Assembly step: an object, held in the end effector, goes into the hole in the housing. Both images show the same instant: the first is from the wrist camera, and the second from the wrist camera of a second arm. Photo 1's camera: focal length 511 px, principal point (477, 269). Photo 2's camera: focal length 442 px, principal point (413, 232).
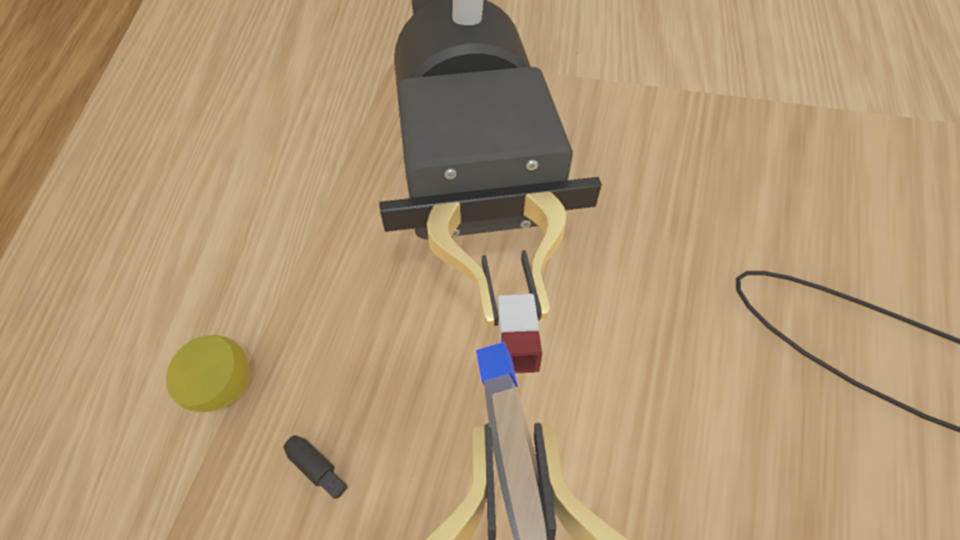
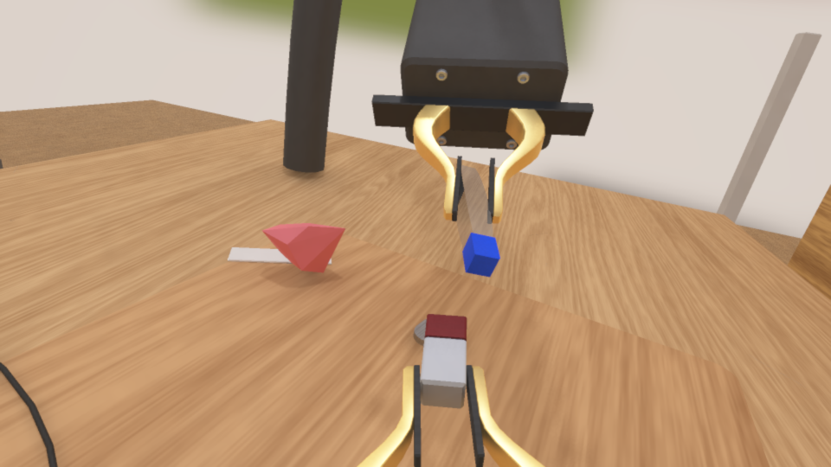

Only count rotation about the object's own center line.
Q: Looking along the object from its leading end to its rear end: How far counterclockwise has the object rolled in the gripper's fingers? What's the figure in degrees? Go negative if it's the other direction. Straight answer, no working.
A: -16

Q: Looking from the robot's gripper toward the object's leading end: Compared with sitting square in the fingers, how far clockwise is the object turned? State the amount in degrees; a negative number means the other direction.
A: -16

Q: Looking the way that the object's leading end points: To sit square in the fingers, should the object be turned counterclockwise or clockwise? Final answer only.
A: Clockwise

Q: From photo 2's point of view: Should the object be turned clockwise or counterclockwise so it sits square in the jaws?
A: Counterclockwise
